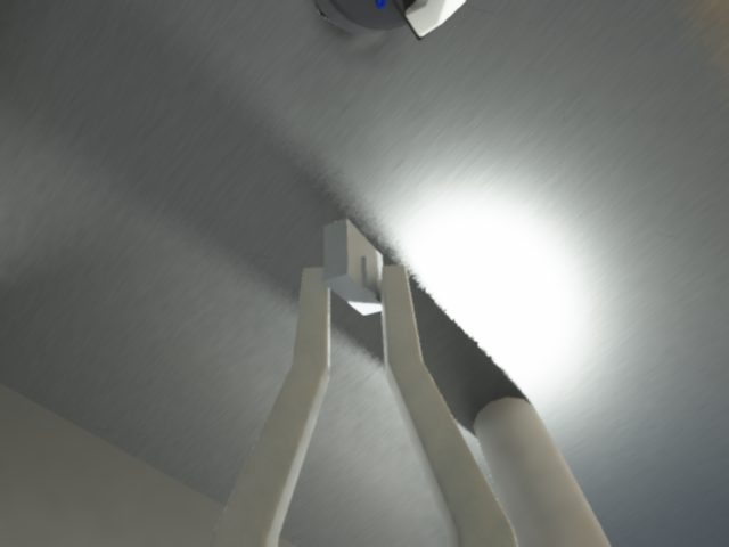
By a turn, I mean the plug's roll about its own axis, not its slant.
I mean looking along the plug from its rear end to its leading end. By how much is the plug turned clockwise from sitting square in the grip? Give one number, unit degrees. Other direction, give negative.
-28
